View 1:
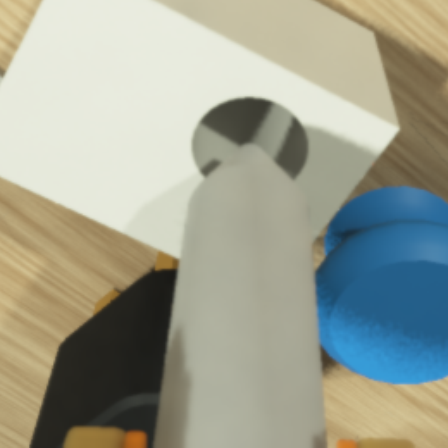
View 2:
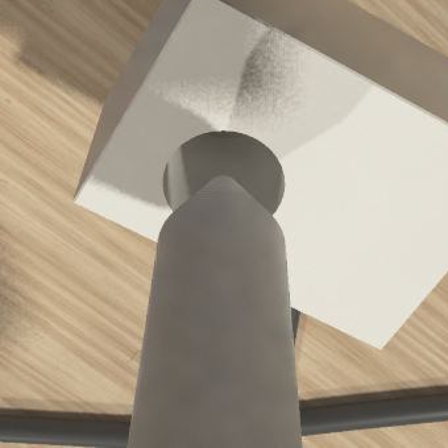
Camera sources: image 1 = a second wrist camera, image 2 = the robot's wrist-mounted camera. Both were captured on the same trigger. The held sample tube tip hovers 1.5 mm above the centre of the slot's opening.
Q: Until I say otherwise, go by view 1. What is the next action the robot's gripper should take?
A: It's lined up and straight, so slide it straight in.
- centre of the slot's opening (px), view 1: x=249, y=148
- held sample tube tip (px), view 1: x=249, y=155
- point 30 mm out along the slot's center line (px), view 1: x=245, y=272
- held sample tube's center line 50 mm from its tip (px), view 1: x=242, y=408
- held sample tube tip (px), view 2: x=223, y=187
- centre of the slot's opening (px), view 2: x=223, y=184
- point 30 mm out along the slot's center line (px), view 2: x=220, y=309
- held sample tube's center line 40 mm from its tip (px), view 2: x=217, y=372
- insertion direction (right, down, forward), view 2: [0.03, -0.42, 0.91]
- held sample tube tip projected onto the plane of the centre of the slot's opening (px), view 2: x=223, y=182
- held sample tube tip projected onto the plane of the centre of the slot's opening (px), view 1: x=250, y=149
